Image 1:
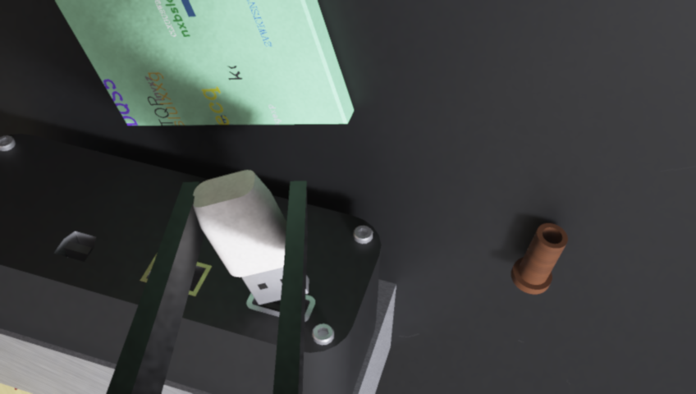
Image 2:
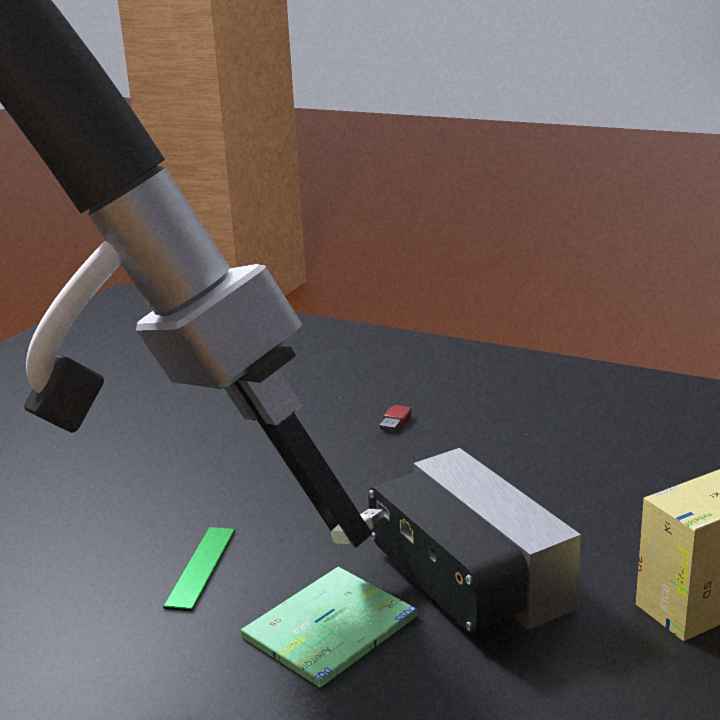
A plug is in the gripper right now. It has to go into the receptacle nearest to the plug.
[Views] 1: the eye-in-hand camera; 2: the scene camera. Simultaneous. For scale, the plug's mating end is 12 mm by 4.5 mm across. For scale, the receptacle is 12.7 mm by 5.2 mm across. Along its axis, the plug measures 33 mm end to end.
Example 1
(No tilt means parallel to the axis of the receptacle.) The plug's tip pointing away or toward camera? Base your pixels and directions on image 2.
away

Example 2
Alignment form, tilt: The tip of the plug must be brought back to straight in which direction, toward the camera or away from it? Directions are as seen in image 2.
The tip must be brought back 17° toward the camera.

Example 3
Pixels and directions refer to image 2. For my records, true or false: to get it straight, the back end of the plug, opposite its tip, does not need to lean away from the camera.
False

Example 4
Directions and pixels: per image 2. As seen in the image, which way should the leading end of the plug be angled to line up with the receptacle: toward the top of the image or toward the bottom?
bottom

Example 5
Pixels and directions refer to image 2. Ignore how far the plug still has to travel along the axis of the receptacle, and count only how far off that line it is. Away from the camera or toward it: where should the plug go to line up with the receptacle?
Toward it

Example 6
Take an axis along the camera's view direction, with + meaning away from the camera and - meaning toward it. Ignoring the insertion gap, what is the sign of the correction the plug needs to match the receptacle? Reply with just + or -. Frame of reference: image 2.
-

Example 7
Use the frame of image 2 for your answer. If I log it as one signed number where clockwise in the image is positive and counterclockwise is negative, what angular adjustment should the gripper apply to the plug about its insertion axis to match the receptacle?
19°

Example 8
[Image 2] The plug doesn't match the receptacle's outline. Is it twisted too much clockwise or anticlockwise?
anticlockwise
